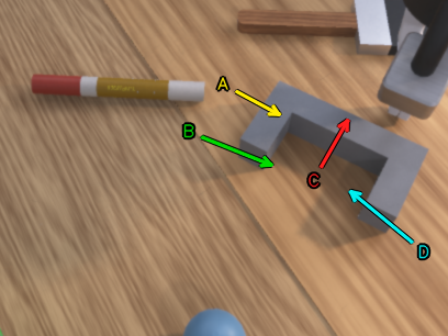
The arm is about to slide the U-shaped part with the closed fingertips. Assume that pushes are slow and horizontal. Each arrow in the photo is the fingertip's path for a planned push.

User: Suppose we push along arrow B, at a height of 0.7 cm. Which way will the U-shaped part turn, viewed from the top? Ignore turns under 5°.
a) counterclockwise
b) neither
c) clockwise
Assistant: a
